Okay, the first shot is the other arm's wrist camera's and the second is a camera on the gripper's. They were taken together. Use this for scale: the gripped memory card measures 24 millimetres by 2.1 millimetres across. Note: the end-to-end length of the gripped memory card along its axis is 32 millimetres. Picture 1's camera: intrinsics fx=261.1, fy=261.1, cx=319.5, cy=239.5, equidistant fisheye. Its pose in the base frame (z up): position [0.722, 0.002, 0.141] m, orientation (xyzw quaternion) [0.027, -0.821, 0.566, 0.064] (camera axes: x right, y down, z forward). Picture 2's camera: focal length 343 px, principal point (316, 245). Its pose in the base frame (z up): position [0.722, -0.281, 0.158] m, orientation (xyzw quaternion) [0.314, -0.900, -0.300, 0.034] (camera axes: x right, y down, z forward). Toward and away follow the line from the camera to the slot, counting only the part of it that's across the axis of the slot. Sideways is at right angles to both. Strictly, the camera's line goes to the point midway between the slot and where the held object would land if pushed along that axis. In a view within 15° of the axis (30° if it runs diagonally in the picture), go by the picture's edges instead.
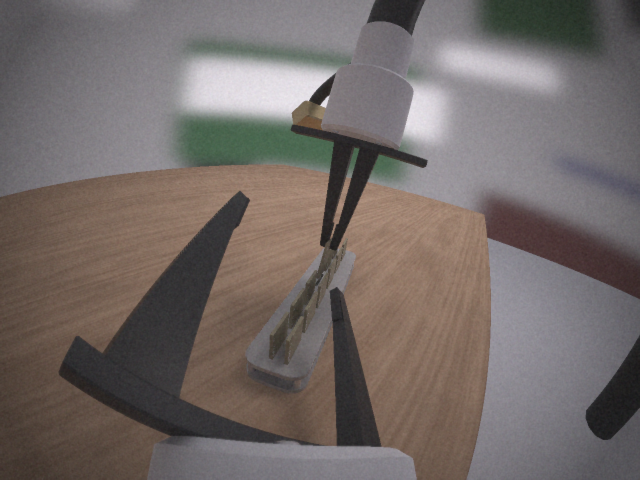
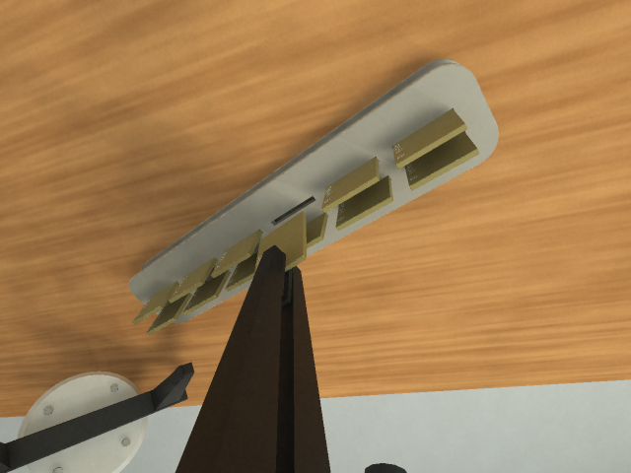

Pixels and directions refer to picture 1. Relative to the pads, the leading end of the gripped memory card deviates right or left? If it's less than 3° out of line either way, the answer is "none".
none

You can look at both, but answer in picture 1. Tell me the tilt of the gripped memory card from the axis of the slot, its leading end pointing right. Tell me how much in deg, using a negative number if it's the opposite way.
-7

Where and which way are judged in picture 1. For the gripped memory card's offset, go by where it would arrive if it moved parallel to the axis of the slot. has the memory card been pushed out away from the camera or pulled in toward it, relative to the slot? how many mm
pulled in toward the camera, 4.6 mm

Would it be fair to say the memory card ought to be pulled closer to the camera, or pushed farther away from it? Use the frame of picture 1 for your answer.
pushed

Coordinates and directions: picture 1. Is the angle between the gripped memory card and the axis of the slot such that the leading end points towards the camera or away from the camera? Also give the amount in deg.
6° towards

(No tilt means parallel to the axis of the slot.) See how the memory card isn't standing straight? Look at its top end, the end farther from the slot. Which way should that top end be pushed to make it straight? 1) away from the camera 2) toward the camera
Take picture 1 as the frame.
2

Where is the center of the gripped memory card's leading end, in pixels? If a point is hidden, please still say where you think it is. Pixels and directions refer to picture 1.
(320, 274)

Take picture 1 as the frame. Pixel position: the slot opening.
(319, 279)

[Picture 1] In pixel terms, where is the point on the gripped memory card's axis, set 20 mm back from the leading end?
(326, 253)

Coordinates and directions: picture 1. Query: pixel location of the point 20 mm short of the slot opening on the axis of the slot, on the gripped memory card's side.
(322, 260)

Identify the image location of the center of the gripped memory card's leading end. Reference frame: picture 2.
(282, 227)

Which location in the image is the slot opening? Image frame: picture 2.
(292, 211)

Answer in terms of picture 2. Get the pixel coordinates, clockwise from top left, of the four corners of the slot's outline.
(270, 221), (312, 195), (316, 200), (274, 225)

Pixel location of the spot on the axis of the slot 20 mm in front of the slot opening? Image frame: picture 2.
(283, 235)

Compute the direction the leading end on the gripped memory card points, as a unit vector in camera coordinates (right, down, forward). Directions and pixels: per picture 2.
[-0.03, -0.57, 0.82]

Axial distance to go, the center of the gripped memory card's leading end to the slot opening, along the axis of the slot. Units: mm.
8.3 mm

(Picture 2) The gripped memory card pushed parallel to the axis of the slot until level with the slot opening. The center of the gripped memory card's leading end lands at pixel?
(286, 217)

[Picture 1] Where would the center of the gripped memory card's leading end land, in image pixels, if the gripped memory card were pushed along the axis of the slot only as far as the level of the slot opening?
(319, 282)

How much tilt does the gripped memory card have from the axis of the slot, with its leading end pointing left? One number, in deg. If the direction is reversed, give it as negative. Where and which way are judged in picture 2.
9
